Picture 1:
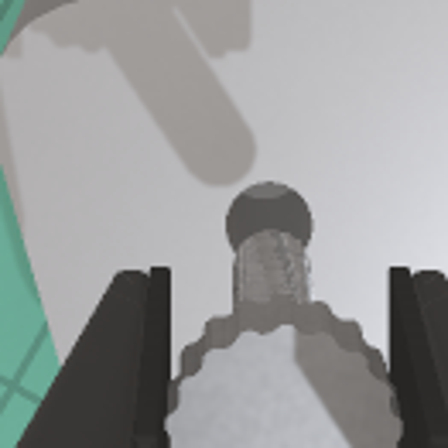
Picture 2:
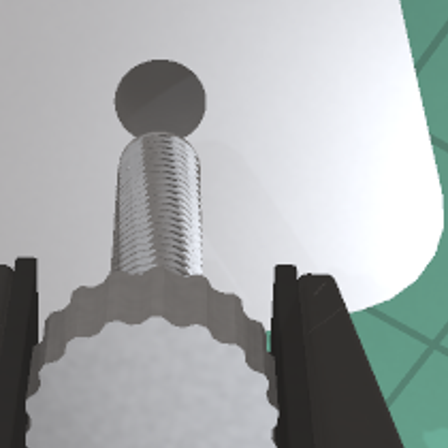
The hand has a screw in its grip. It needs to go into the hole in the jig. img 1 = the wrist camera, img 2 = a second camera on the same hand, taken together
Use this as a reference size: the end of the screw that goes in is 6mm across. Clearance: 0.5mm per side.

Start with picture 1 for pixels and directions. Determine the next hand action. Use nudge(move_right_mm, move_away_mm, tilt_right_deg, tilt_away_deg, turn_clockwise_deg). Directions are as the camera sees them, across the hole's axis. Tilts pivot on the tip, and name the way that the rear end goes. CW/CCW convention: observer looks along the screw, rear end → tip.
nudge(0.1, 0.1, 0, 0, 0)
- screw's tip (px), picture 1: [271, 268]
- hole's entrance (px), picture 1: [269, 225]
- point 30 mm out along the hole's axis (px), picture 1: [278, 356]
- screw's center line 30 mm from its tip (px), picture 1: [282, 419]
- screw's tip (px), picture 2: [159, 167]
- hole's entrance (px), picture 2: [160, 102]
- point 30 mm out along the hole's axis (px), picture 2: [154, 294]
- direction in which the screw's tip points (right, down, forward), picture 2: [0.02, -0.49, 0.87]
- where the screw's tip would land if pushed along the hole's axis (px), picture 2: [161, 103]
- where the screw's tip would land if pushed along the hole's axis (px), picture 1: [268, 224]
